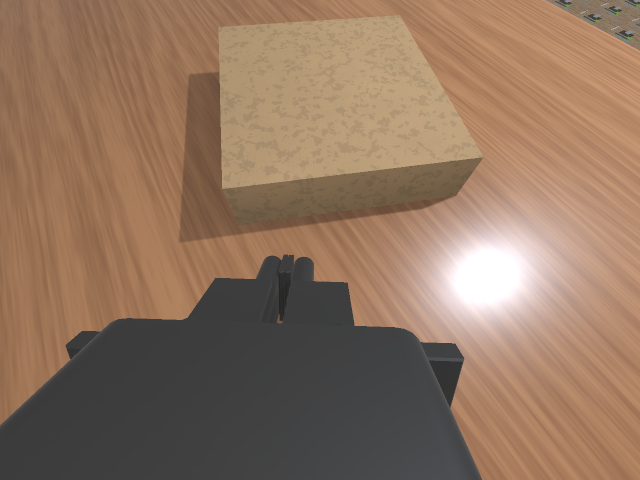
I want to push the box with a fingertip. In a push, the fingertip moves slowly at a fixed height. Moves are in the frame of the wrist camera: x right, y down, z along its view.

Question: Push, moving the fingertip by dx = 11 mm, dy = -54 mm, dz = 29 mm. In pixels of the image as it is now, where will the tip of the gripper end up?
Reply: [316, 162]

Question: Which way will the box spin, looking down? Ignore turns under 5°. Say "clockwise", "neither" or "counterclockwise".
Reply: neither

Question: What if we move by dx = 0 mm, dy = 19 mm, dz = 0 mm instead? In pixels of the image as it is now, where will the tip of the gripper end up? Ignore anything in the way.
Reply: [288, 325]
